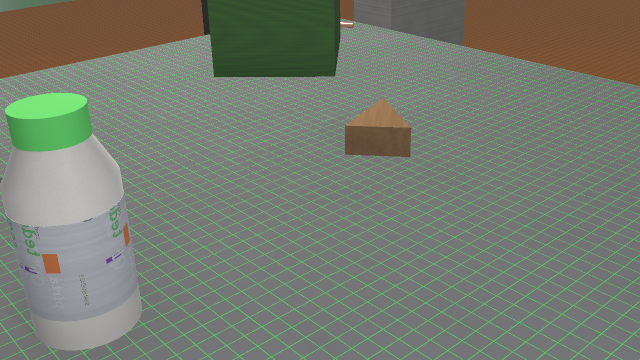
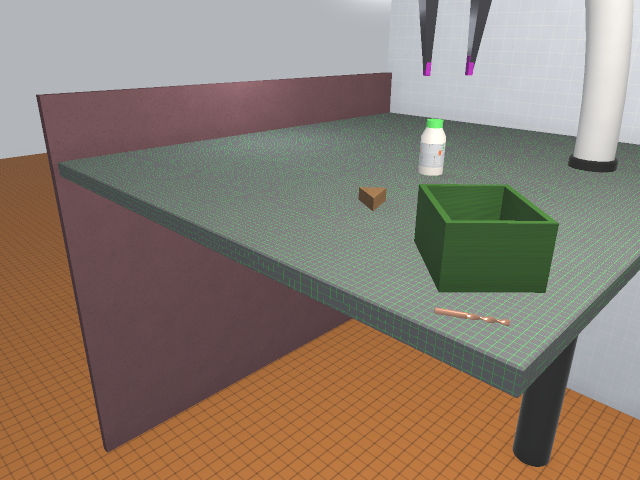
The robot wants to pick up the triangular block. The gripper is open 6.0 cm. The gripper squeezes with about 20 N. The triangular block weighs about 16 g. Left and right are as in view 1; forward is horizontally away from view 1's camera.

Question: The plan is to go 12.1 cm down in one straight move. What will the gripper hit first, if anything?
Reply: Nothing
